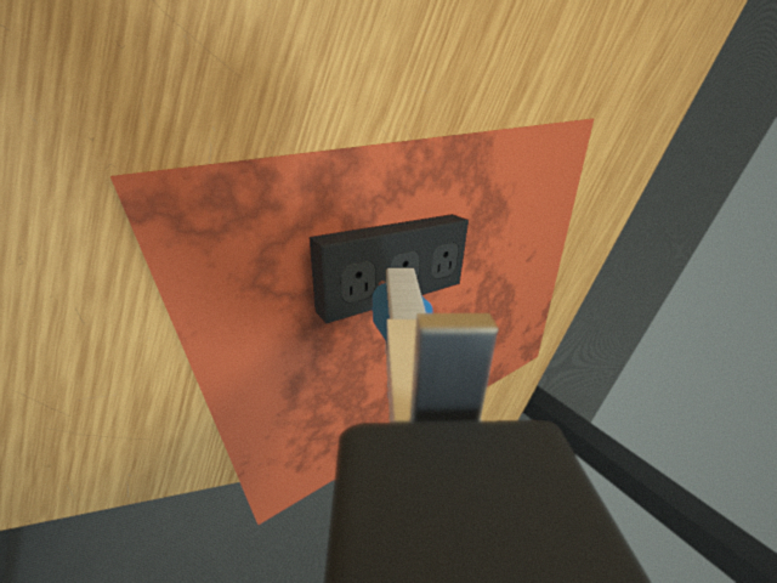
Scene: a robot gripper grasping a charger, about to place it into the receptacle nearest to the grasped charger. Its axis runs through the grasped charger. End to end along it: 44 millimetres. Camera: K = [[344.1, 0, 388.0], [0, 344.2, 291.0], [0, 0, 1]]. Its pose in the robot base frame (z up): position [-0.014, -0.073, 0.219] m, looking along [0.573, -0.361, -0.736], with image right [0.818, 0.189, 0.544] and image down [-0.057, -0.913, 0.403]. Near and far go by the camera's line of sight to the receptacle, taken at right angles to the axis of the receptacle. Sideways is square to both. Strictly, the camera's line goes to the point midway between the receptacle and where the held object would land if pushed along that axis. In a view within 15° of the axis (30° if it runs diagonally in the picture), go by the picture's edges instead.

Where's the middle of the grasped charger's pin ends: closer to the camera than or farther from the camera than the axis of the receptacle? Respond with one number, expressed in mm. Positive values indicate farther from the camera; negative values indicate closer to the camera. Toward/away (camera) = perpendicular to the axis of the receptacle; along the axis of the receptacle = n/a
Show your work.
Tip at (382,292), receptacle at (358,282)
Gap along the axis ≈ 38.6 mm
Pushed straight in, it lands at (353,270)
Its miss has a component of 11.9 px closer to the camera
Scale that way ≈ 1.13 px/mm
Offset = 11.9 / 1.13 = 10.5 mm
Answer: -10.5

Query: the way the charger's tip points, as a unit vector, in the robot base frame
[0.21, 0.00, -0.98]

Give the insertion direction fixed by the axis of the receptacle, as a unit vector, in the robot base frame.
[0.00, 0.00, -1.00]

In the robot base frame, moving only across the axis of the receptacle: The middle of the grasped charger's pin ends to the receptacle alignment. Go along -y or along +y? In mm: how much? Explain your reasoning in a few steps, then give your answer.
Move down in the image ≈ 4.1 mm, along [-0.56, -0.83, 0.00]
Move farther from the camera ≈ 10.6 mm, along [0.83, -0.56, 0.00]
y: 4.1 × -0.83 + 10.6 × -0.56 = -9.3 mm
Answer: 9.3 mm -y

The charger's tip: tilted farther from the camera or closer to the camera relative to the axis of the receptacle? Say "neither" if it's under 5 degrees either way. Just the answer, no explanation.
farther

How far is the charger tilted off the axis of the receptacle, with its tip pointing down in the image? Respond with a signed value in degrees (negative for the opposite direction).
-7
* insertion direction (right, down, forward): [-0.54, -0.40, 0.74]
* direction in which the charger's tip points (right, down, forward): [-0.36, -0.41, 0.84]
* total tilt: 12 degrees
